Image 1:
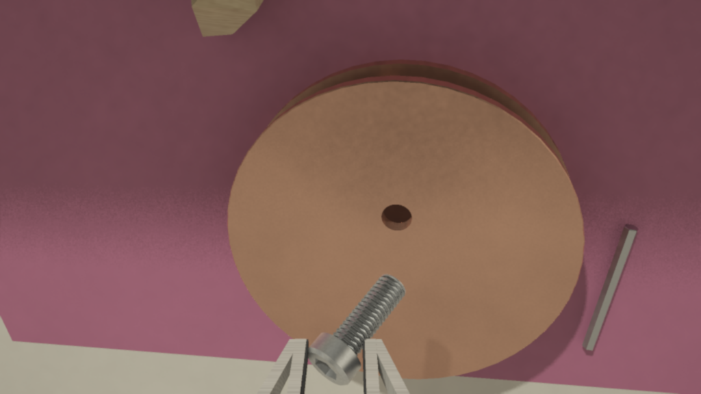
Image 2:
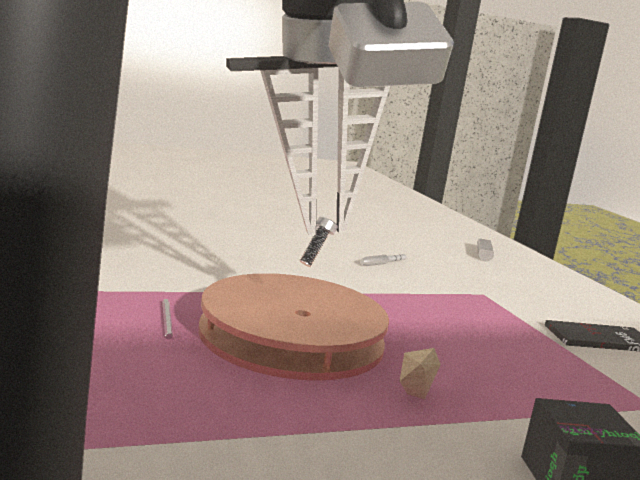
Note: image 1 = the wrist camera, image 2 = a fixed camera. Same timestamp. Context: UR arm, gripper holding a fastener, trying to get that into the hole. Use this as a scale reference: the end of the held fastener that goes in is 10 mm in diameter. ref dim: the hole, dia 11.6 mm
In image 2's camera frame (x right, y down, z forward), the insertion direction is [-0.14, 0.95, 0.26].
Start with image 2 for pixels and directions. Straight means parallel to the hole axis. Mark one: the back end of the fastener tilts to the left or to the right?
right
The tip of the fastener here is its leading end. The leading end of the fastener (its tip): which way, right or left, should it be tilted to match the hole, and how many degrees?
Right, 21°
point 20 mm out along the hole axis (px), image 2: [306, 287]
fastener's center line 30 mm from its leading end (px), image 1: [337, 354]
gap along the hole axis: 3.59 cm
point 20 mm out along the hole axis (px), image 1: [391, 247]
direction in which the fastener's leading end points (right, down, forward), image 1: [0.60, -0.61, 0.52]
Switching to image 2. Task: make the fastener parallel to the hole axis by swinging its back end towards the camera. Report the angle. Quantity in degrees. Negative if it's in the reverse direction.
+26
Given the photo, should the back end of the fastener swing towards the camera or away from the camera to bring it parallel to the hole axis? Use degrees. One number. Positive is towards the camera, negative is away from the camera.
+26
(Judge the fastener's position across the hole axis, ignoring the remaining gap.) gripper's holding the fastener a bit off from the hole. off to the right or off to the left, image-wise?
to the left
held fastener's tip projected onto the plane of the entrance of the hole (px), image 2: [298, 311]
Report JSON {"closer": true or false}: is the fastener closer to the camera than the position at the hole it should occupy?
{"closer": false}
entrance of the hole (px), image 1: [396, 217]
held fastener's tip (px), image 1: [393, 284]
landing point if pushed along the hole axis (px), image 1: [403, 225]
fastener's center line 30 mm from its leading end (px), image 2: [325, 227]
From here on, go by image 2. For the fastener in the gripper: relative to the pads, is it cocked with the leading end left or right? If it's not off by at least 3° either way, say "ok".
left
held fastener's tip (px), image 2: [304, 264]
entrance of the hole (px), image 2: [302, 313]
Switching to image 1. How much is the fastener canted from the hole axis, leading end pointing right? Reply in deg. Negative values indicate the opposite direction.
+26
